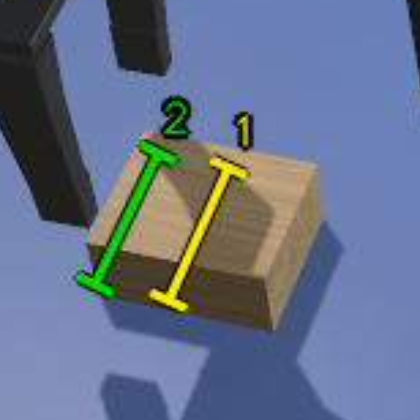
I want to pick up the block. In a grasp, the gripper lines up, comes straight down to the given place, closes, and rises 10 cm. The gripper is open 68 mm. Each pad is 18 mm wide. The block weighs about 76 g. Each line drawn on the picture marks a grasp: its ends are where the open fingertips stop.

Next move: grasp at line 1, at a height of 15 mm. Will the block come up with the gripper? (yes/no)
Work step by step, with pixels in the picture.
Open fingertips: (168, 300) and (228, 167)
Way in: clear.
The fingers overlap it by 16 mm from their tips.
Width at the pads: 58 mm
Once gripped, the pads press on it head-on.
Weight: about 76 g
Center of mass: (208, 229), 3 mm horizontally from the middle of where it's gripped
The pads can hold that.
Answer: yes
